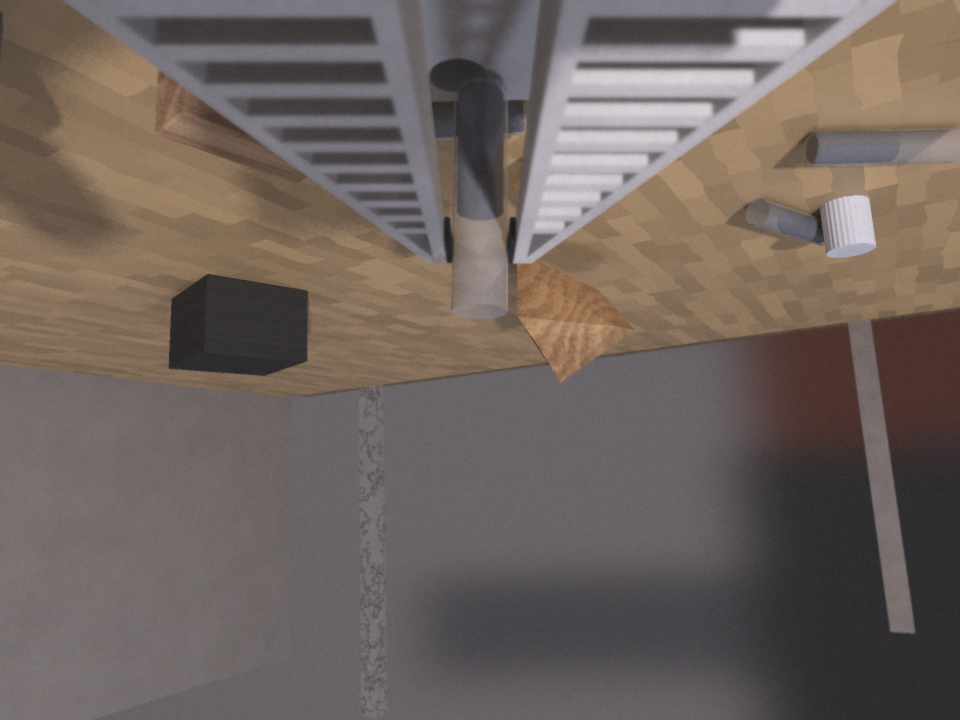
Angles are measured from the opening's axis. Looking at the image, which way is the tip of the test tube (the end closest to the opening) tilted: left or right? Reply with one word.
right

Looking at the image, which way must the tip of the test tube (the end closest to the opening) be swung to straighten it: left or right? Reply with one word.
left

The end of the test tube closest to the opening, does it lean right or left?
It leans right.

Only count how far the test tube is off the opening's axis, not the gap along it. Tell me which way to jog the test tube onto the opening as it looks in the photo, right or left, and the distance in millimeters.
Left, 5.9 millimeters

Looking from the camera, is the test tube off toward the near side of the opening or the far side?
Far side

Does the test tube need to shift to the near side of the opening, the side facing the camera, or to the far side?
near

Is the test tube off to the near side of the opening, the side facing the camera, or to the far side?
far
